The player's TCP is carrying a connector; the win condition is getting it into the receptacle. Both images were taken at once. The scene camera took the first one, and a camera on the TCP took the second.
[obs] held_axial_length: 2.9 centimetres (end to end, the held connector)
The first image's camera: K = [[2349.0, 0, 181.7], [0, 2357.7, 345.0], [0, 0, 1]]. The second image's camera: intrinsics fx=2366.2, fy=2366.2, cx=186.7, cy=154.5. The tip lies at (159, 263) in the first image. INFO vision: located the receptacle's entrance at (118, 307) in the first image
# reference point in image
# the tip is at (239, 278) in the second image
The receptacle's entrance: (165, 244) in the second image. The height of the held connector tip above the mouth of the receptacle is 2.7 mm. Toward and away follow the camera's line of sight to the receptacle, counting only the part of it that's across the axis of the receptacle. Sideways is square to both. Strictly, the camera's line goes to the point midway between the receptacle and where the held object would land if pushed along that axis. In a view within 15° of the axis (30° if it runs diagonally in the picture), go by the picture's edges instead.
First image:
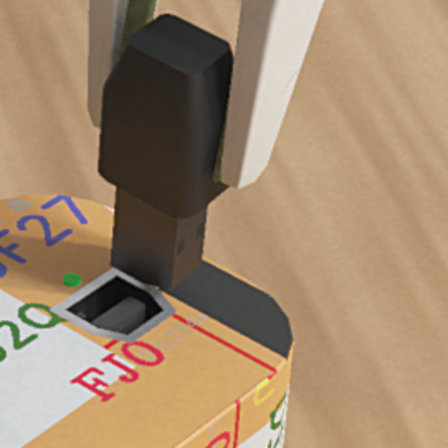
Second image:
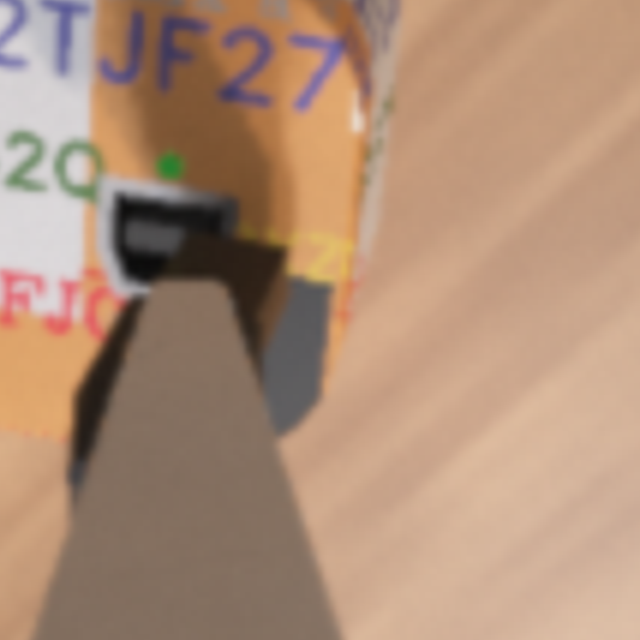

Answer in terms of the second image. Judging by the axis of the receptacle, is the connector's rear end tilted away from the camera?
Yes

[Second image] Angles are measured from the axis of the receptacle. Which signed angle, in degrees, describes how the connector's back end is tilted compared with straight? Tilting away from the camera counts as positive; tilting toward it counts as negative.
+5.3°

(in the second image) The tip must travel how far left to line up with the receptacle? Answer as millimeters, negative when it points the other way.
+6

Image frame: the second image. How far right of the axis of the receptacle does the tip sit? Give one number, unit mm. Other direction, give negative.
+6

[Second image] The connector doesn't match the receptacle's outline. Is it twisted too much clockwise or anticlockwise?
anticlockwise

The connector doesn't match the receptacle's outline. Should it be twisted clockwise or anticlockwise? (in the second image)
clockwise
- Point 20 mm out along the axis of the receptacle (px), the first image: (125, 150)
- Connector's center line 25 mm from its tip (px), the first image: (176, 77)
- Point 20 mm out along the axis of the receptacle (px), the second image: (99, 380)
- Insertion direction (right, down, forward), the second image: [0.21, -0.43, 0.88]
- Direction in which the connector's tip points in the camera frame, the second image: [0.27, -0.49, 0.83]
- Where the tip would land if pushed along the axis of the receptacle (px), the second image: (245, 261)
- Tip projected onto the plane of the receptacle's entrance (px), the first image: (158, 283)
